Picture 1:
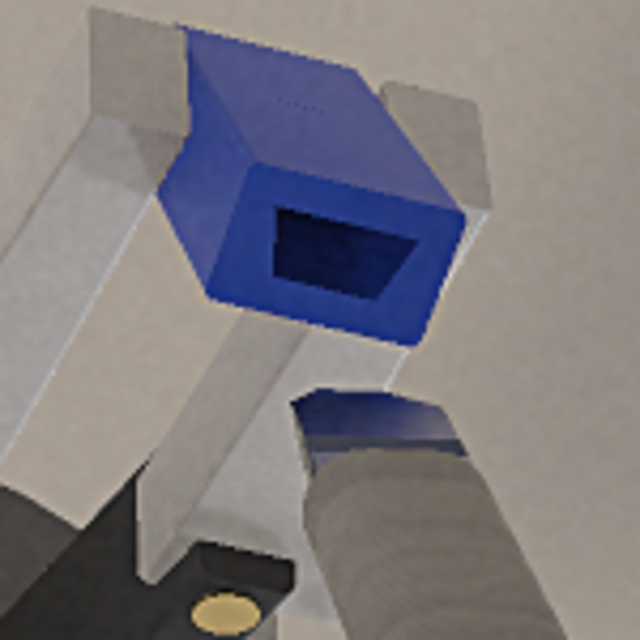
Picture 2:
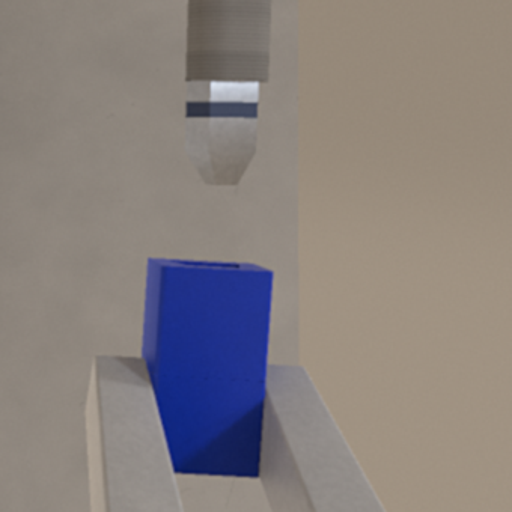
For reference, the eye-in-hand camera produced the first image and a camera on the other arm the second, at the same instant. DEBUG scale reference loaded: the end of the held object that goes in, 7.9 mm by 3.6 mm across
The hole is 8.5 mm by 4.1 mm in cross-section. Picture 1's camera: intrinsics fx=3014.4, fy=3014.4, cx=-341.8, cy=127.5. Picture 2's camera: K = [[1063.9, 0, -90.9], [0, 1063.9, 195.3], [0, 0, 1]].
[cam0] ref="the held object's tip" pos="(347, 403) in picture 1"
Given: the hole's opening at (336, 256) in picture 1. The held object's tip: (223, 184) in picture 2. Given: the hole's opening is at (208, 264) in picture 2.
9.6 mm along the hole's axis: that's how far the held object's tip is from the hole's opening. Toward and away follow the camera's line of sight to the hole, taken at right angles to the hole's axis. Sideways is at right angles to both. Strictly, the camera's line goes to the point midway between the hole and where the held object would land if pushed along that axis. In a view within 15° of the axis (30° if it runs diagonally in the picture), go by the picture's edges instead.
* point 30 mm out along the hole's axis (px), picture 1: (494, 509)
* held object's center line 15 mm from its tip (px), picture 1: (410, 541)
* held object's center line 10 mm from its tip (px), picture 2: (226, 96)
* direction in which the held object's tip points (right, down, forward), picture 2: [-0.01, 1.00, 0.07]
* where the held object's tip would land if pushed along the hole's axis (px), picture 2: (217, 269)
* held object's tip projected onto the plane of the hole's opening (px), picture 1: (305, 328)
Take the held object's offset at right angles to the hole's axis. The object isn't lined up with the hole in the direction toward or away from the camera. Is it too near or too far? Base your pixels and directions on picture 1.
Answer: Too far
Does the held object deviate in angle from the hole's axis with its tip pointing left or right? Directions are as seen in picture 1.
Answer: right
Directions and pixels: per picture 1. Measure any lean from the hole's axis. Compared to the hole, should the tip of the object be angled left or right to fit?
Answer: Left.
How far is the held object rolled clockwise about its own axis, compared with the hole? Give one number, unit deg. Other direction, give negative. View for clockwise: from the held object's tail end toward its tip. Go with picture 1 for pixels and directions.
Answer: -13
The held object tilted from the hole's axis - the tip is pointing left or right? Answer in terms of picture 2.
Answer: right
